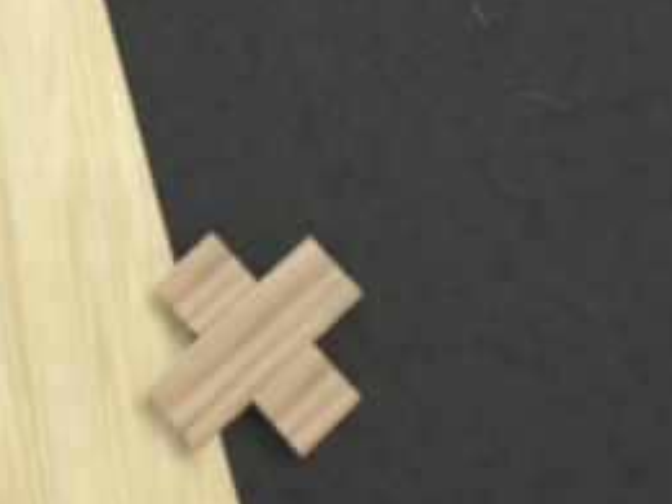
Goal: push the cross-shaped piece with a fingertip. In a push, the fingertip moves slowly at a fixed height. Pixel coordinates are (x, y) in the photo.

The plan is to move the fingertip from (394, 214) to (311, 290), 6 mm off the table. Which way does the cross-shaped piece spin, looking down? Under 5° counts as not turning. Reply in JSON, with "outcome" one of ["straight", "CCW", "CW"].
{"outcome": "straight"}
